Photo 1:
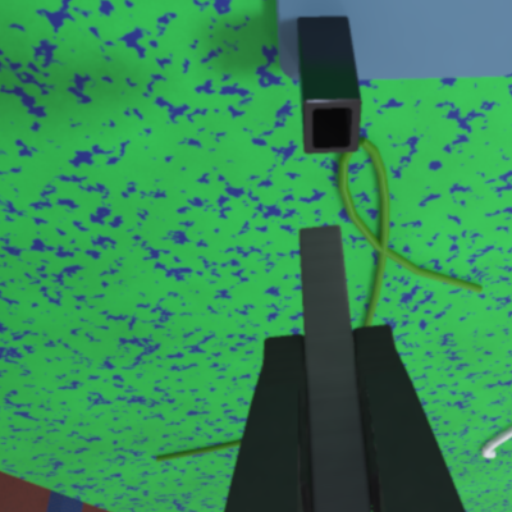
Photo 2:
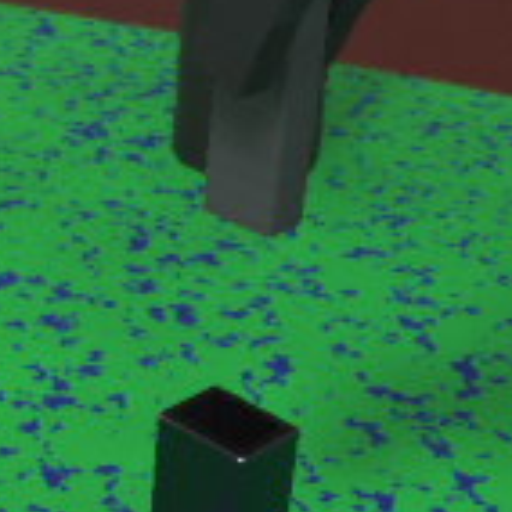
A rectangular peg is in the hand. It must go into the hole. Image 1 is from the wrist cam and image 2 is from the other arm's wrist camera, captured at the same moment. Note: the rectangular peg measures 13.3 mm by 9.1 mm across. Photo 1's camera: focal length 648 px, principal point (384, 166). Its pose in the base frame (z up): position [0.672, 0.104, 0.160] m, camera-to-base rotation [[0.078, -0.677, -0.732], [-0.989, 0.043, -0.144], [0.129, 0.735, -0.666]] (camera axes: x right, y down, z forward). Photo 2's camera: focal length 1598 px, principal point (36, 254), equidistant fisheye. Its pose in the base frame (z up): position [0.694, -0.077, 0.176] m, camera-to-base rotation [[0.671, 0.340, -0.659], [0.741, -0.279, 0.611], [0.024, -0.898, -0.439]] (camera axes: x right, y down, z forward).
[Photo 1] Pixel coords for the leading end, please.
(321, 245)
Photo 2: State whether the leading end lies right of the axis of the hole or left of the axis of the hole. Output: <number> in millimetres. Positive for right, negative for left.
0.6
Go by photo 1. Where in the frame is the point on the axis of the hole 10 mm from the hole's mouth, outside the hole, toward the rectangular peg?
(335, 157)
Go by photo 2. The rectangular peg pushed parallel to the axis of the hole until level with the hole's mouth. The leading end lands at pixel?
(234, 402)
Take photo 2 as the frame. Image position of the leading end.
(251, 215)
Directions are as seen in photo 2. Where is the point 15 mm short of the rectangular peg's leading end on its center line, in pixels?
(262, 125)
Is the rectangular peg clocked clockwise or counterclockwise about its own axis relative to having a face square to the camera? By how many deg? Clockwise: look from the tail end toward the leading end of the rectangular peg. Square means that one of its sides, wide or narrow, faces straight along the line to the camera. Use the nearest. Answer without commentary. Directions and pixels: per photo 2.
Clockwise, 35°
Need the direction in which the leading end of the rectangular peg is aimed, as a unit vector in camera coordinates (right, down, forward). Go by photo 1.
[-0.13, -0.71, 0.69]
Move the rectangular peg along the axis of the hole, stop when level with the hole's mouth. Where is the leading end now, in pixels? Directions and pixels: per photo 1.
(312, 138)
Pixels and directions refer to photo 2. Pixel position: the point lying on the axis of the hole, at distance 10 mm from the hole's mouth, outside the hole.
(234, 366)
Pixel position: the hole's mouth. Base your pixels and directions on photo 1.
(332, 128)
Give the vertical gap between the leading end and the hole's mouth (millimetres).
33.5 mm
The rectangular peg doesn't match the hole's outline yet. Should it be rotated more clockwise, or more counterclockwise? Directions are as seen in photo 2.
It should be rotated more clockwise.
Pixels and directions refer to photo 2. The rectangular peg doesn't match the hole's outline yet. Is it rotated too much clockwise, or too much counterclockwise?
It's rotated too much counterclockwise.
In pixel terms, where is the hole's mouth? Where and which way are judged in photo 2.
(228, 420)
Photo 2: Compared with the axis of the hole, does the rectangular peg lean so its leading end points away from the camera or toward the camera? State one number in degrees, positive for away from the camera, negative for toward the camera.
1
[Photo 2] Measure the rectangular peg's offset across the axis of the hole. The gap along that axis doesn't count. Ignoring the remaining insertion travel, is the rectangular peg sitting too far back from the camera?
Yes.
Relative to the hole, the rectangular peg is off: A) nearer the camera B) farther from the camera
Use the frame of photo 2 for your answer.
B
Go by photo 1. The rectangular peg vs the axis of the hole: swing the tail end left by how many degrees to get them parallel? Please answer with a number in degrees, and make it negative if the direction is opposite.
0
